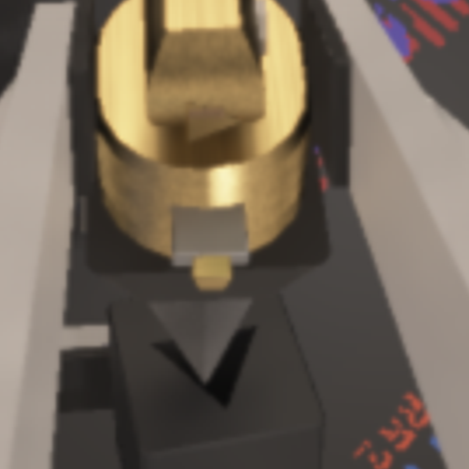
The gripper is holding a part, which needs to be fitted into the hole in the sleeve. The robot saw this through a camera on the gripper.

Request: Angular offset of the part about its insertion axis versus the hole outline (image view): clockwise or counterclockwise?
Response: clockwise

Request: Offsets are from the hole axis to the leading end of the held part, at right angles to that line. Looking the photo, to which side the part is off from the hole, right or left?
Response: Left

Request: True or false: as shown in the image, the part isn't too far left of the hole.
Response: False

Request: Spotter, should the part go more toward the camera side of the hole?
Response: No

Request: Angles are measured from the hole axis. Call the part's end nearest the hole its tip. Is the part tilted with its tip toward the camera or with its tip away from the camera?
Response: It's tilted 11° with its tip away from the camera.
